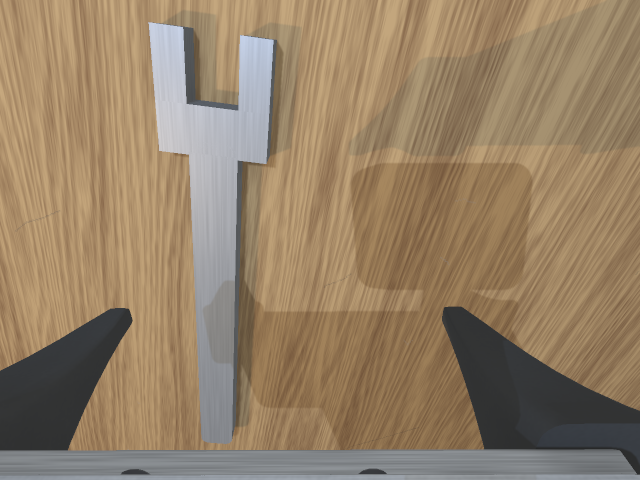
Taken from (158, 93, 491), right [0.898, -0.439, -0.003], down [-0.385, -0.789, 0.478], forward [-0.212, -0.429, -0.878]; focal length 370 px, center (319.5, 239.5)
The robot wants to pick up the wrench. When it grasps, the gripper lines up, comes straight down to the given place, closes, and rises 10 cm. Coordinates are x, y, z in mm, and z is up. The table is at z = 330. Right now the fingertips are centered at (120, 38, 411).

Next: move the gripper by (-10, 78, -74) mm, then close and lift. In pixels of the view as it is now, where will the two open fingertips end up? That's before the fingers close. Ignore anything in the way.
(61, 42) and (295, 40)

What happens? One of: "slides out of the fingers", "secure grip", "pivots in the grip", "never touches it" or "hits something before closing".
pivots in the grip

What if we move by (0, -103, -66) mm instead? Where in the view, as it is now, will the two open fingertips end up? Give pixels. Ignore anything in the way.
(307, 367) and (463, 366)

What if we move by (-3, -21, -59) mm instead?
(217, 262) and (412, 261)

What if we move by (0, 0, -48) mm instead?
(186, 234) and (407, 232)

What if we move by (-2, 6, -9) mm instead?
(127, 281) and (421, 279)
